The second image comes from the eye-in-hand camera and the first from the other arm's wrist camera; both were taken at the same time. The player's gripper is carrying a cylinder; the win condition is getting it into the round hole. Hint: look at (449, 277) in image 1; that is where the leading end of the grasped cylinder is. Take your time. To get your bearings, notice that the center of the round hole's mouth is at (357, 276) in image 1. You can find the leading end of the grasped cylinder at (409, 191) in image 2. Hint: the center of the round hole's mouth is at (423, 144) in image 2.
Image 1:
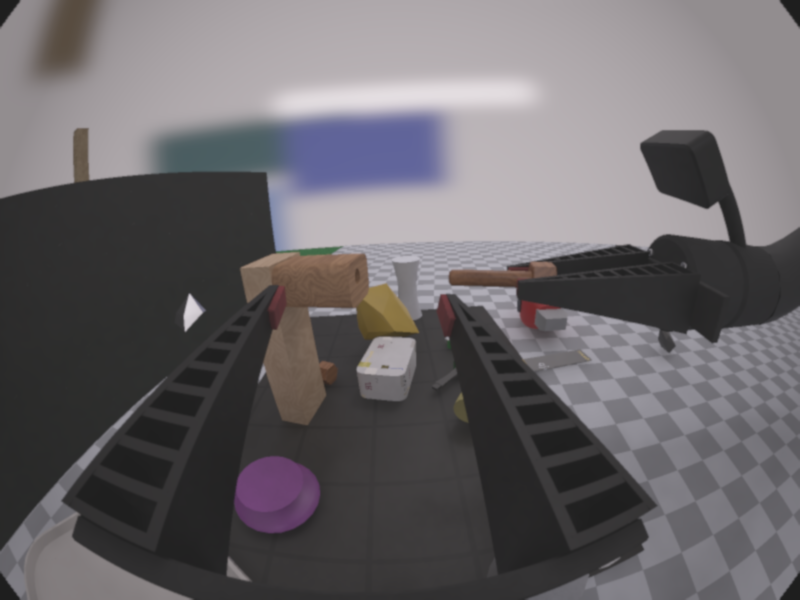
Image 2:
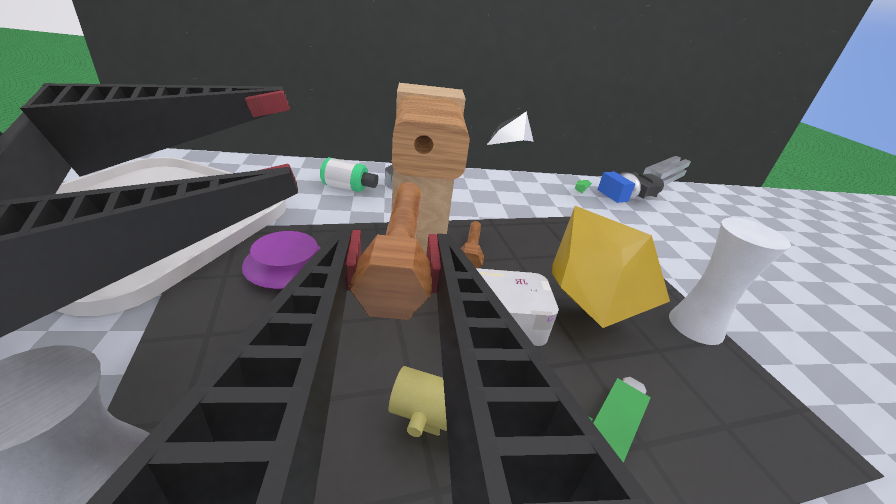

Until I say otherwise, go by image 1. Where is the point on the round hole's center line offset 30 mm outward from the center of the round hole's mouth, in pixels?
(409, 275)
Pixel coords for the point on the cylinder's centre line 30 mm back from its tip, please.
(506, 279)
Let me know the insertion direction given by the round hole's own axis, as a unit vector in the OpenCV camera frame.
[-0.98, -0.01, 0.19]
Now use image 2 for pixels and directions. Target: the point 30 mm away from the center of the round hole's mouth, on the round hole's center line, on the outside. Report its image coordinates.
(423, 170)
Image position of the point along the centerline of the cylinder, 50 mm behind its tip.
(392, 278)
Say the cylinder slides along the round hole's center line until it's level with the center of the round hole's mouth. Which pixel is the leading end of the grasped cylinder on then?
(413, 142)
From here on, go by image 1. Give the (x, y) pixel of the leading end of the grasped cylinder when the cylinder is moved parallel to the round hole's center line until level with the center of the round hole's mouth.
(354, 277)
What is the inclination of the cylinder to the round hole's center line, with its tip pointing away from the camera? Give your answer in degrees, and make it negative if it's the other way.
3
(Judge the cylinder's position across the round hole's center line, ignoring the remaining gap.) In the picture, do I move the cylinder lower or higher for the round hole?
Move it higher in the picture.
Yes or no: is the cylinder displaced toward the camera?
Yes
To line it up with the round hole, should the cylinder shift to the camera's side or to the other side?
the other side
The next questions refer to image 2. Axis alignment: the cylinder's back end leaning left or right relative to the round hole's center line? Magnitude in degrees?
Left, 3°
